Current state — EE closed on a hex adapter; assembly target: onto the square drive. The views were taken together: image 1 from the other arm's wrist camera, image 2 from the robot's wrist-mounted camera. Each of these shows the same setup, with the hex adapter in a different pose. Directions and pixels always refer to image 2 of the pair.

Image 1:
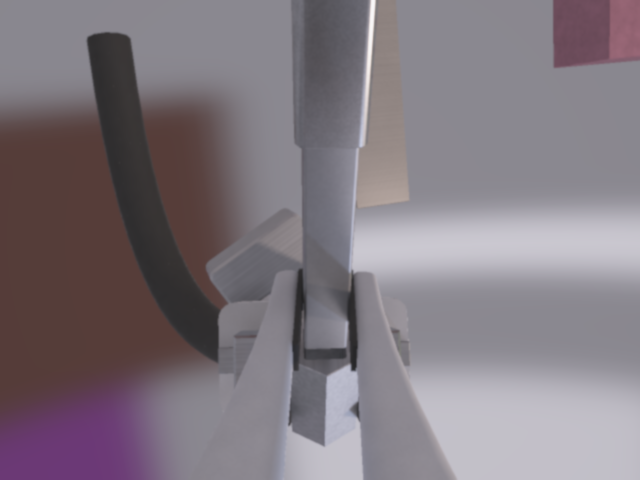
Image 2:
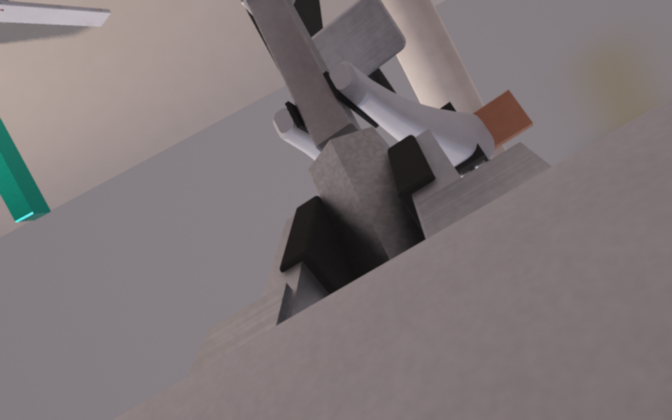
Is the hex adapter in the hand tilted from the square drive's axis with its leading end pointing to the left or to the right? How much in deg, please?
0°
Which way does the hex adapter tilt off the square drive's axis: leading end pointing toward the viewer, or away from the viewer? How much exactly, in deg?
0°
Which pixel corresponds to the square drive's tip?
(342, 143)
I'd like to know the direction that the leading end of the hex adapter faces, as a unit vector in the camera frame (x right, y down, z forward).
[-0.38, -0.81, 0.44]
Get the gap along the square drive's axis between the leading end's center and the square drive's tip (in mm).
4.9

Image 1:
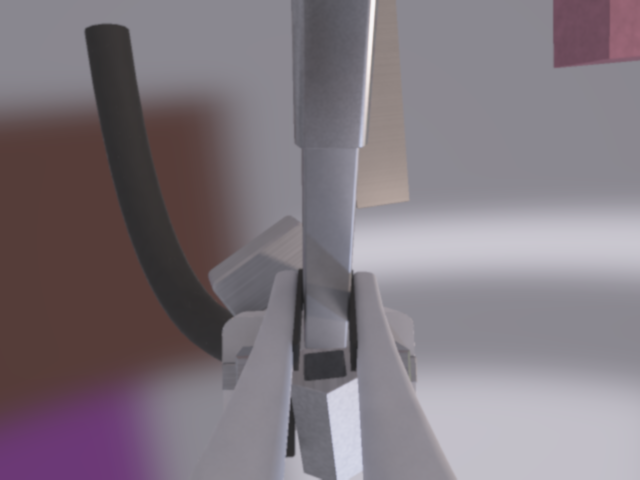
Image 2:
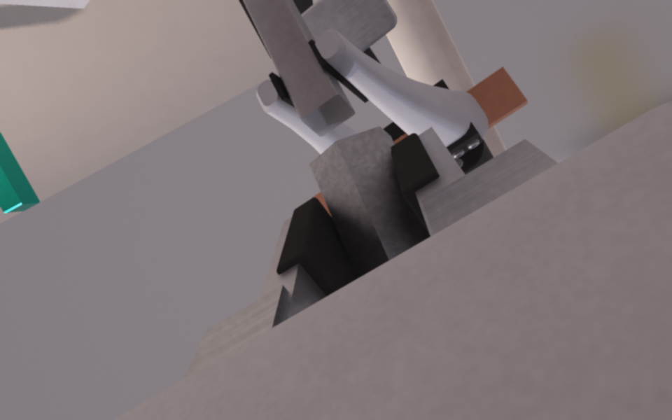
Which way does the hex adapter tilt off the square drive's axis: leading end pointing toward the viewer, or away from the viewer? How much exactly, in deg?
14° toward
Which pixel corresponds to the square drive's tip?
(329, 116)
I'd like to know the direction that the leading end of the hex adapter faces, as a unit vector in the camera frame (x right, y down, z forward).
[-0.39, -0.90, 0.18]
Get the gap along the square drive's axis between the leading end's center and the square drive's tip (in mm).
10.0

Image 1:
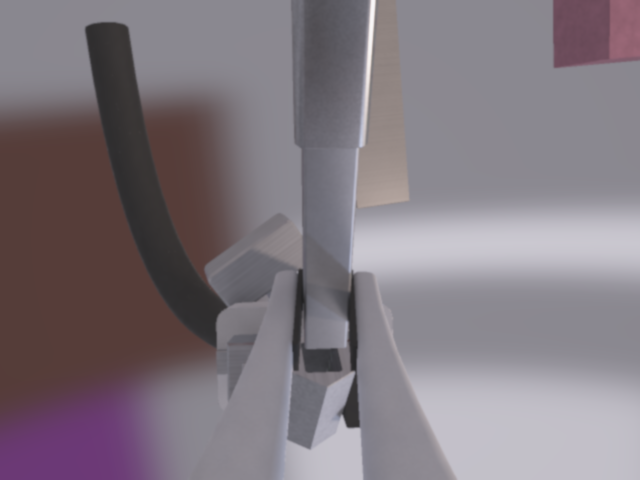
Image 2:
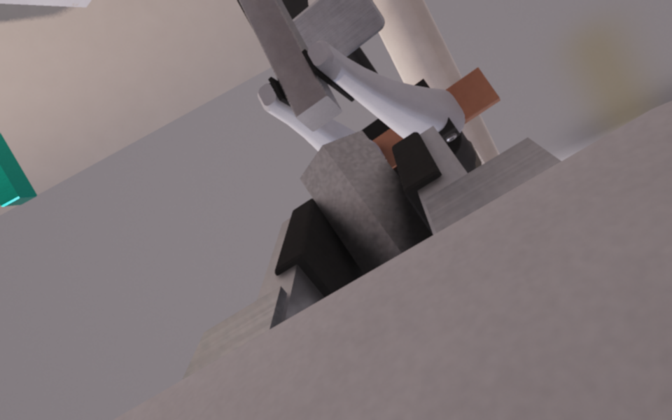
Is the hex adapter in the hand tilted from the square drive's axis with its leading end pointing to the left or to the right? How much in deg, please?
8° left
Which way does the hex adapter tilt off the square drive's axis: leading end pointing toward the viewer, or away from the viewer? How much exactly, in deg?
2° away
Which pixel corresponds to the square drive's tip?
(319, 114)
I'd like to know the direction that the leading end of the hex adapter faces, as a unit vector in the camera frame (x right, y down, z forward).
[-0.51, -0.74, 0.43]
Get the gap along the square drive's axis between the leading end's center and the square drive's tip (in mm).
24.5

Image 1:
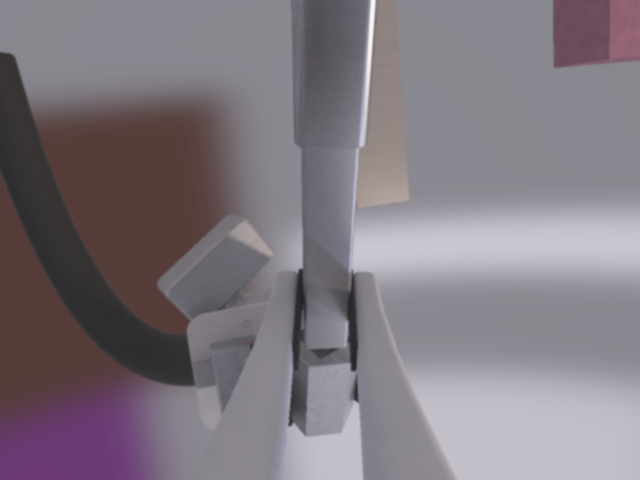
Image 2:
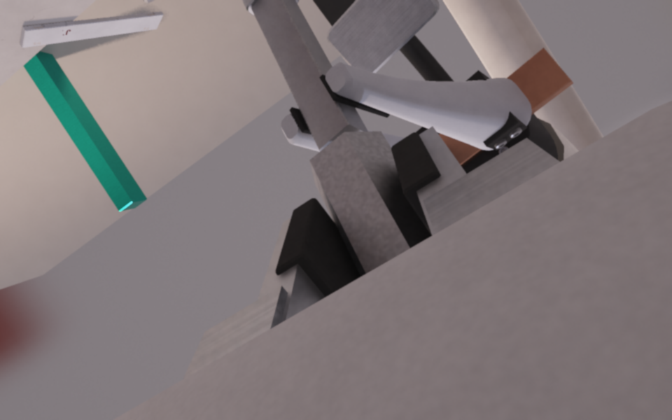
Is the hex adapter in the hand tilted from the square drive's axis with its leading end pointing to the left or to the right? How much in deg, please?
2° left
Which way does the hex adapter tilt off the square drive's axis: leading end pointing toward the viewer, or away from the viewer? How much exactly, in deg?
0°
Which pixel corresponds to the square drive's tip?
(345, 143)
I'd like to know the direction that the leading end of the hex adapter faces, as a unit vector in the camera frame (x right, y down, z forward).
[-0.40, -0.80, 0.45]
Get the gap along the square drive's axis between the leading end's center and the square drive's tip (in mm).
7.0

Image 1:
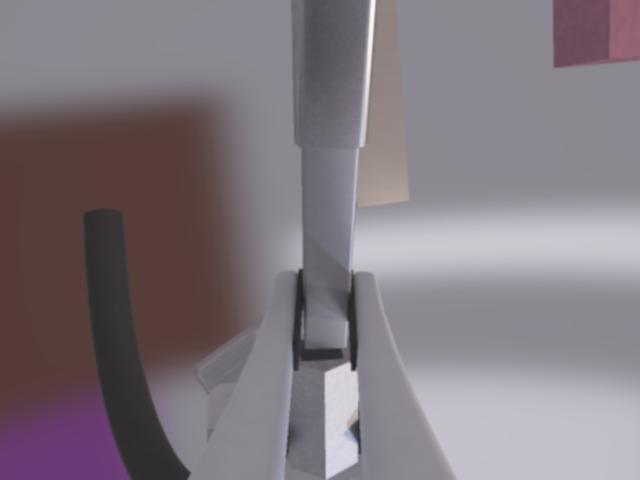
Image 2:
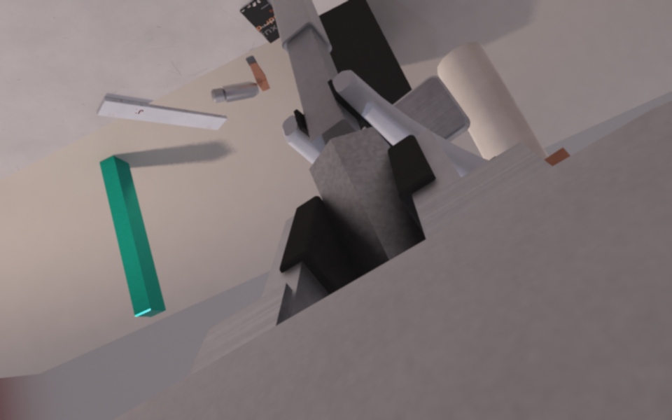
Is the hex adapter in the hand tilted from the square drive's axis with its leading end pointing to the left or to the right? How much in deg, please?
6° left
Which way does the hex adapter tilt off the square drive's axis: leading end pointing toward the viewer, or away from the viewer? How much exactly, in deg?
19° toward
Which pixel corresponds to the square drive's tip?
(339, 143)
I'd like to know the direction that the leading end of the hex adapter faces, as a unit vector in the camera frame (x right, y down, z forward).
[-0.37, -0.81, 0.45]
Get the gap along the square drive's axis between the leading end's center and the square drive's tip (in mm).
6.4
